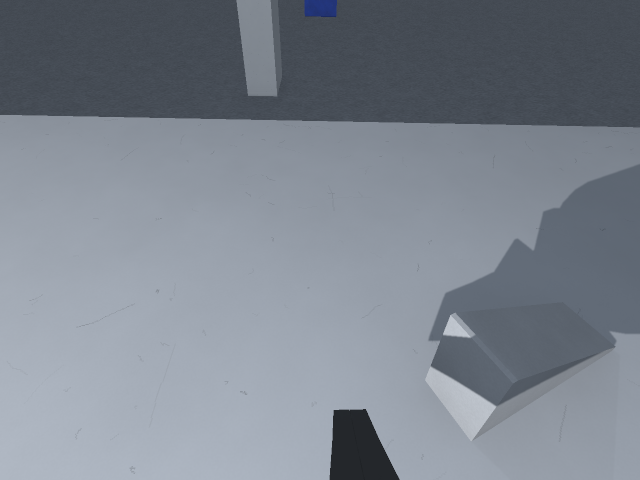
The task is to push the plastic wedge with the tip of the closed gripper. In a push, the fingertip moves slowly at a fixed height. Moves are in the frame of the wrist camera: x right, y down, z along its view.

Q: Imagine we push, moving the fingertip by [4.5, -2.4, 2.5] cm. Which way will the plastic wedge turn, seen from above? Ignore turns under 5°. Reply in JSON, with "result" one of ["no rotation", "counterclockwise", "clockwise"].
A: {"result": "clockwise"}

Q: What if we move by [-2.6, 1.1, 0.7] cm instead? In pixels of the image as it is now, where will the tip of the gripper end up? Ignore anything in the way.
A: [261, 454]
